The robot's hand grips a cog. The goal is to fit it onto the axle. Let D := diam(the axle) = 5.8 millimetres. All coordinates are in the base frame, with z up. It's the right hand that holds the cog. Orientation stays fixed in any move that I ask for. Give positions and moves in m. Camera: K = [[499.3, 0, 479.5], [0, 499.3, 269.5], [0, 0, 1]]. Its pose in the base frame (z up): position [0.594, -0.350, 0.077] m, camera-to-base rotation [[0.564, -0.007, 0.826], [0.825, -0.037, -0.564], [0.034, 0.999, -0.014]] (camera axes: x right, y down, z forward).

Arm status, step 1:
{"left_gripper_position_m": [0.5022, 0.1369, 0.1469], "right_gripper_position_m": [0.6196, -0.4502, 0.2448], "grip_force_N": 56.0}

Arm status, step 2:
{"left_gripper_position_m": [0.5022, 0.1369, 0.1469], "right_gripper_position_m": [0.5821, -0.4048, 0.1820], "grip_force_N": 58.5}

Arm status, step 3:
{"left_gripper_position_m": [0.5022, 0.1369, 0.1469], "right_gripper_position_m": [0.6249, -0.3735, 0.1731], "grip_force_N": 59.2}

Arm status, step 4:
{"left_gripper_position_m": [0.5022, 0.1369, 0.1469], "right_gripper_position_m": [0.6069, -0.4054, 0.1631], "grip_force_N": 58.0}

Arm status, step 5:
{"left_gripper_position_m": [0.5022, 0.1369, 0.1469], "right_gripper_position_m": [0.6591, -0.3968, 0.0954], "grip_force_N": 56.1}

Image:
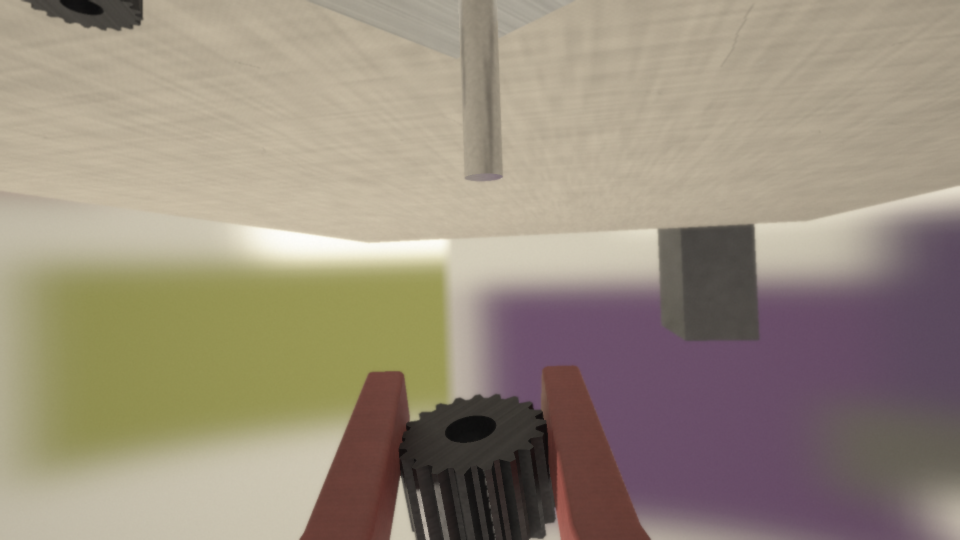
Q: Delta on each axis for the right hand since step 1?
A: [0.0395, 0.0534, -0.1494]
